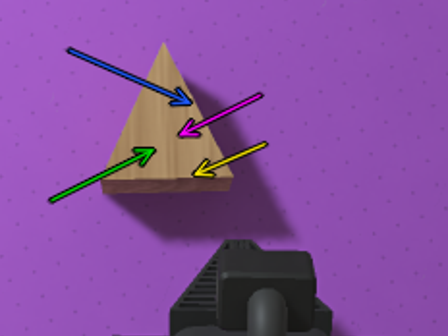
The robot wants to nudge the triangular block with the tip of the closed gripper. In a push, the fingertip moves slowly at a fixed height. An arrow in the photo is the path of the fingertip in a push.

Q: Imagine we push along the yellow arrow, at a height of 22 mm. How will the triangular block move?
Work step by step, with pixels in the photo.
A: The push goes from (265, 144) to (195, 174).
In the photo, it goes mostly left.
The center of mass is at (165, 140).
The push's line passes below the center of mass.
Pushing left, below the center of mass, turns it clockwise.
Answer: It slides, and turns clockwise by about 40° (seen from above).
